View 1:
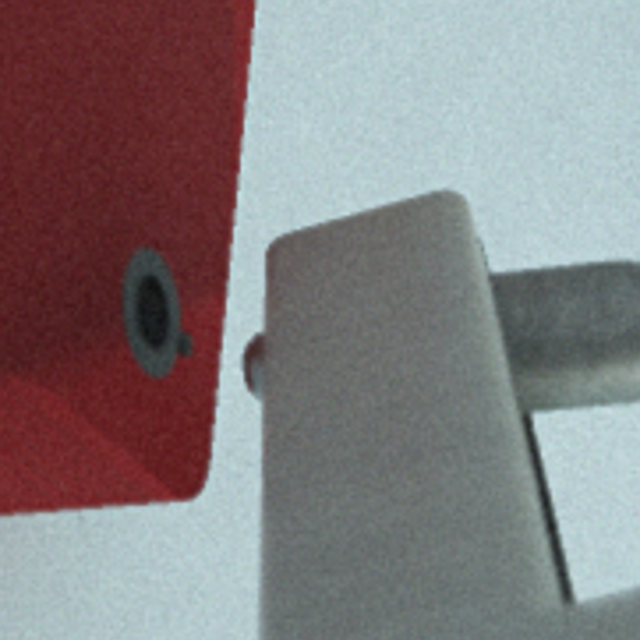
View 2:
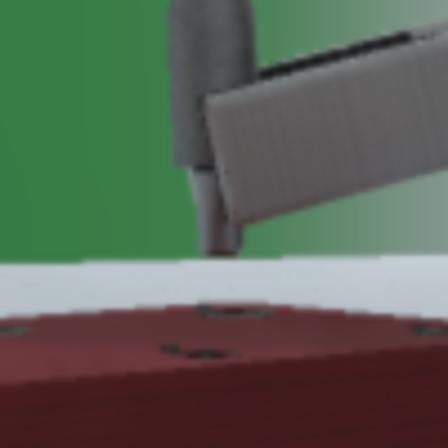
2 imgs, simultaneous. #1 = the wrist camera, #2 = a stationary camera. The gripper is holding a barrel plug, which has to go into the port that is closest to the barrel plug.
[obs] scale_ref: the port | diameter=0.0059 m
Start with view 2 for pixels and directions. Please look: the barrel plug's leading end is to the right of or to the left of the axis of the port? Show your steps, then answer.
Tip at (222, 257), port at (235, 312)
Gap along the axis ≈ 6.0 mm
Pushed straight in, it lands at (221, 308)
Its miss has a component of 14.0 px to the left
Scale that way ≈ 8.39 px/mm
Offset = 14.0 / 8.39 = 1.7 mm
So: Left
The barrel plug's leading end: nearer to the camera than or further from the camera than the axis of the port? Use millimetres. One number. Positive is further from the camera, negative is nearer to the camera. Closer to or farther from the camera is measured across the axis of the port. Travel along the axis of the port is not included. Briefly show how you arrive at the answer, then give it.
View 2: tip at (222, 257), port at (235, 312)
View 1: tip at (250, 369), port at (152, 312)
Let g be the gap along the axis, d the offset away from view 2's camera, and s the offset to the right in view 2
s ≈ -1.7 mm
In view 2 it looks 6.5 mm out along the axis: 1.0 g + 0.08 d = 6.5
In view 1 it looks 5.2 mm across the axis (down is positive): 0.95 d + 0.32 s = 5.2
Solving: g = 6.0 mm, d = 6.0 mm
So: 6.0
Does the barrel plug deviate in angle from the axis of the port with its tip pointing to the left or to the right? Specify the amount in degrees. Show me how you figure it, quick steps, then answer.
Tip at (222, 257)
30 mm back along its center line: (210, 7)
If it were straight, that would be at (227, 6)
The difference has a component of 16.8 px to the left
At about 8.21 px/mm, that's 16.8 / 8.21 = 2.0 mm
Its back end leans asin(2.0 / 30) = 4° that way, so its tip points to the right
So: Right, 4 deg
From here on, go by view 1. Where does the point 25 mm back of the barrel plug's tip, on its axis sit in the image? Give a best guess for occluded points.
(570, 336)
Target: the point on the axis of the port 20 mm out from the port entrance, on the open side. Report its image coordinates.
(402, 284)
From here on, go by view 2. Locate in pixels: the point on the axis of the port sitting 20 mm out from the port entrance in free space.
(238, 141)
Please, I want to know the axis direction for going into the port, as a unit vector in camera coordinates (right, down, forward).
[-0.01, 0.99, -0.14]
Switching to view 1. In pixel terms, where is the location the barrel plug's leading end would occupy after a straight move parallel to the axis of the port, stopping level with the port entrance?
(179, 376)
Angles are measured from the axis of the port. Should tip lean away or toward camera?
away
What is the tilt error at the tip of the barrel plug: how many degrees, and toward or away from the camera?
4° toward the camera
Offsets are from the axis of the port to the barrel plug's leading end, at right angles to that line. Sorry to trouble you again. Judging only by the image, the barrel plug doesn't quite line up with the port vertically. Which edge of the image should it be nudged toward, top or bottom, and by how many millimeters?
Top, 5.1 mm
